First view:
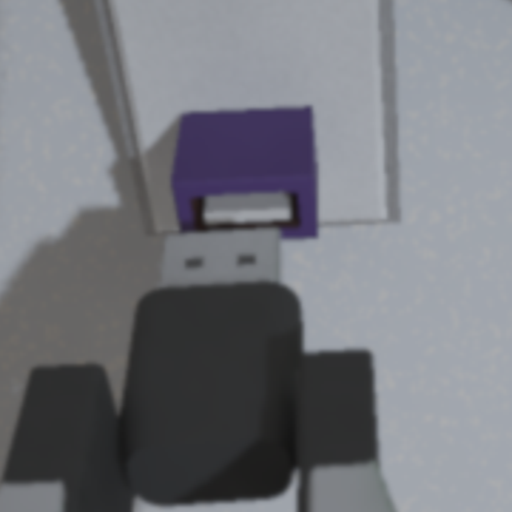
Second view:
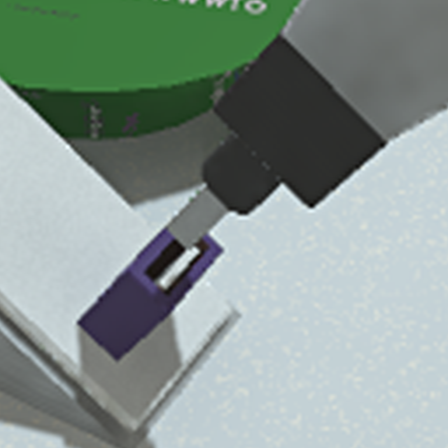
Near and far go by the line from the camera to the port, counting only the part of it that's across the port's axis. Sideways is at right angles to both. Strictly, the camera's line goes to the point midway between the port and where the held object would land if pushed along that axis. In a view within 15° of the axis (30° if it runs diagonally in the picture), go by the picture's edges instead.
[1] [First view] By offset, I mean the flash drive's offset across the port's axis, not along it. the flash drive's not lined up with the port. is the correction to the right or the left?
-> to the right
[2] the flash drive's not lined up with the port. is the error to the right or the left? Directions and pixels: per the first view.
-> to the left
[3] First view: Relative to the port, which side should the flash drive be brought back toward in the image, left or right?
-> Right
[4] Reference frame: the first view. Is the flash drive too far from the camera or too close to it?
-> Too close to the camera, by 2.2 mm.
